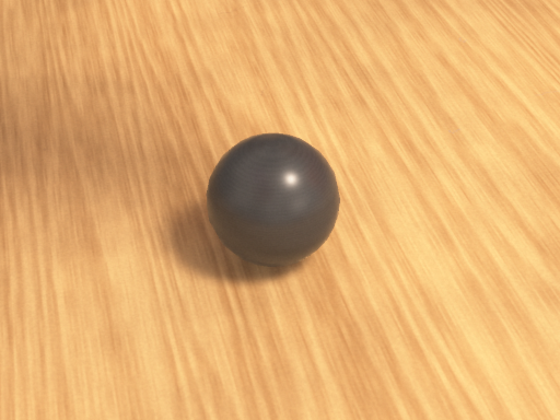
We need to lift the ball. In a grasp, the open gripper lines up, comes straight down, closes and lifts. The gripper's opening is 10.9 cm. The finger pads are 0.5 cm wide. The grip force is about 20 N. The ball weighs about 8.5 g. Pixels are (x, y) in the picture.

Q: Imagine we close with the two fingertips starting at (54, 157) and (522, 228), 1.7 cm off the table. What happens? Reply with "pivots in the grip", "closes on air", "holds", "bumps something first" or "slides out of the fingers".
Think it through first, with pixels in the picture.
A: Way in: clear.
The fingers overlap it by 1.3 cm from their tips.
Width at the pads: 2.9 cm
Once gripped, the pads press on it about 10° from head-on.
Weight: about 8.5 g
Center of mass: (272, 199), 0.1 cm horizontally from the middle of where it's gripped
The pads can hold that.
Answer: holds
